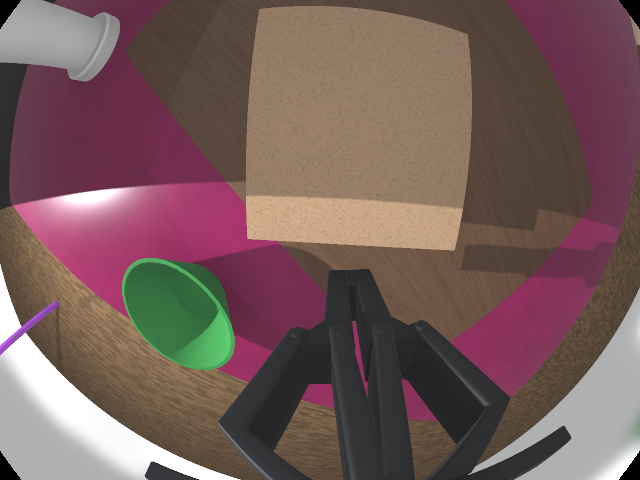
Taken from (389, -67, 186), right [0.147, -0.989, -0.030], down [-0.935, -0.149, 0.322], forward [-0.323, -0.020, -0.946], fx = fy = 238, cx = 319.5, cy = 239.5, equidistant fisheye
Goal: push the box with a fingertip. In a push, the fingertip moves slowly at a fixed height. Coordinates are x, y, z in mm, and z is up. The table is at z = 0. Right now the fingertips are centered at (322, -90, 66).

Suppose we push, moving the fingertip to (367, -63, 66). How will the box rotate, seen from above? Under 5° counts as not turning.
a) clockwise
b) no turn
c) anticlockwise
a

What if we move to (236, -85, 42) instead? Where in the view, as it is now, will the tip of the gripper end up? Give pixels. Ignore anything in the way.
(318, 357)

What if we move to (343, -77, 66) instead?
(331, 250)
